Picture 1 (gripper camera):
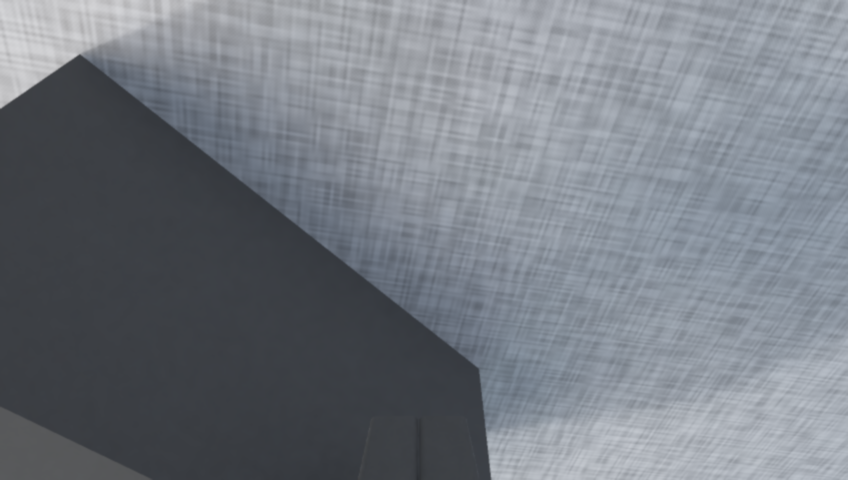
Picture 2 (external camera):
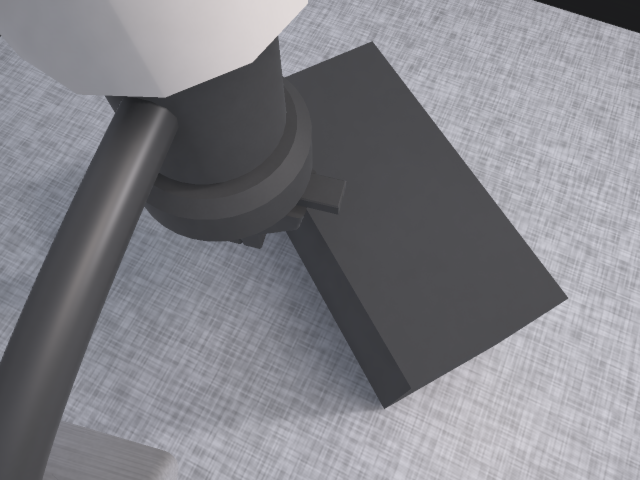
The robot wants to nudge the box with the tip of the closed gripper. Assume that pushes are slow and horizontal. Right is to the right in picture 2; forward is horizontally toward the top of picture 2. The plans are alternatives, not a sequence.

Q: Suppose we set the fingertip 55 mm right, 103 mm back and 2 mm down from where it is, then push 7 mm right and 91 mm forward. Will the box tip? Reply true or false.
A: false

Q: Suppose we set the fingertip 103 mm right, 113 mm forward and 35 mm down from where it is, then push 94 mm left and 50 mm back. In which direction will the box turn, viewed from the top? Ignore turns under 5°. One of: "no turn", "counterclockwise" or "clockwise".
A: counterclockwise
